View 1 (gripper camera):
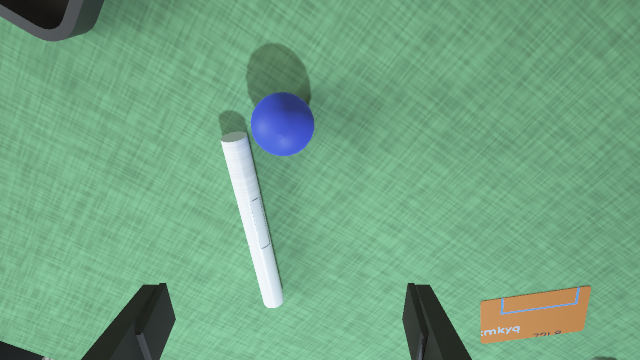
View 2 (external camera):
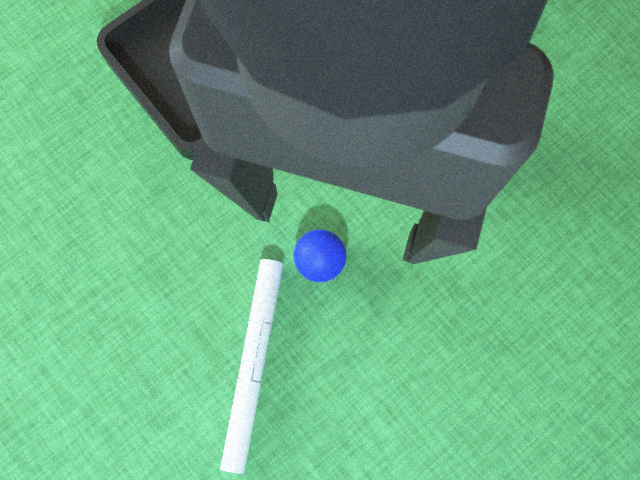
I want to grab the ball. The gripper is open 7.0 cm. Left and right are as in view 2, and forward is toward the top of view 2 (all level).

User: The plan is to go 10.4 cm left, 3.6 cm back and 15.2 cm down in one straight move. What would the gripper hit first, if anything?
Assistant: The marker
